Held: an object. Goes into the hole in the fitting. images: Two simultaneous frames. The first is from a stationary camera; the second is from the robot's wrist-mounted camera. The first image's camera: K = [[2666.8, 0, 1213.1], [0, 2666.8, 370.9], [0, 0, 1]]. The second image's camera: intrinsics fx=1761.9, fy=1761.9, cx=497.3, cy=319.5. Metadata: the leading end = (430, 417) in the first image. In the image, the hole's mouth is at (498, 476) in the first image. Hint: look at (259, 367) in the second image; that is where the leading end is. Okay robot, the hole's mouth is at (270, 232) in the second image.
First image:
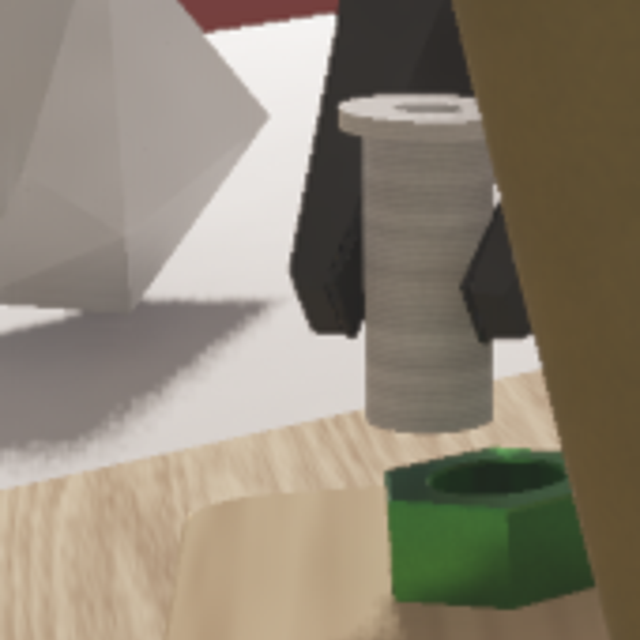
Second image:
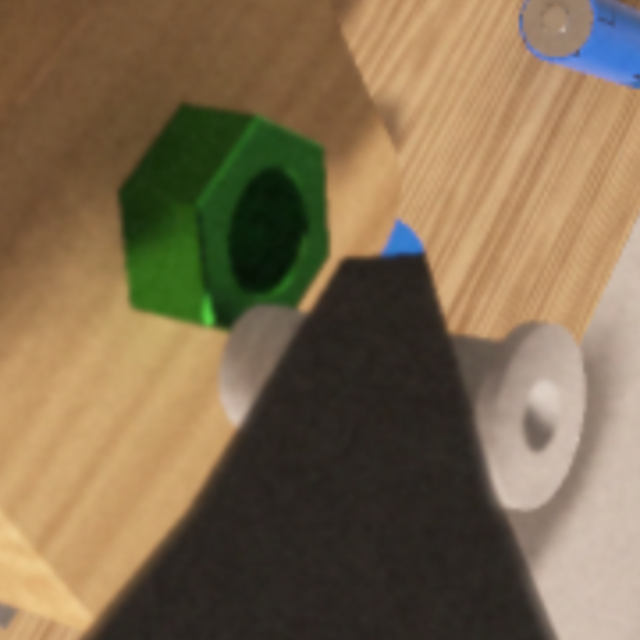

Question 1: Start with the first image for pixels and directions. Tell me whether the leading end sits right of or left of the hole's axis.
Left
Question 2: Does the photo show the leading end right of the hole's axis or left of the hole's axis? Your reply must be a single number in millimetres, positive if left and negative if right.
6.2
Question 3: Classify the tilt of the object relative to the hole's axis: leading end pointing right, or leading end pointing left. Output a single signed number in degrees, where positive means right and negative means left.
-3
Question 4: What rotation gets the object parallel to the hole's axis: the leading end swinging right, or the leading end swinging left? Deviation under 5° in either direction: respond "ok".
ok
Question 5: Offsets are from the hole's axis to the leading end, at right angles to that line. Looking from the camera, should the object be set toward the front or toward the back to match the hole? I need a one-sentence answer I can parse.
It should be set toward the front.
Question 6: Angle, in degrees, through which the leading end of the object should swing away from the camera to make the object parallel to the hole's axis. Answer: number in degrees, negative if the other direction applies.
-1
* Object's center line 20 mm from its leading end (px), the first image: (429, 226)
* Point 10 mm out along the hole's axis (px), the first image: (492, 378)
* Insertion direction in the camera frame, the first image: [-0.01, 0.97, 0.23]
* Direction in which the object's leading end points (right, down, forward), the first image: [-0.07, 0.97, 0.24]
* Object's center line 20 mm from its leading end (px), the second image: (429, 397)
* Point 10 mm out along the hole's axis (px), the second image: (352, 248)
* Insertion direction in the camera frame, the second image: [-0.87, -0.18, 0.46]
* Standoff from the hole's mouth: 3.4 mm
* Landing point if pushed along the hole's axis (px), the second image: (231, 361)
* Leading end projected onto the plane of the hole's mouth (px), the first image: (432, 449)
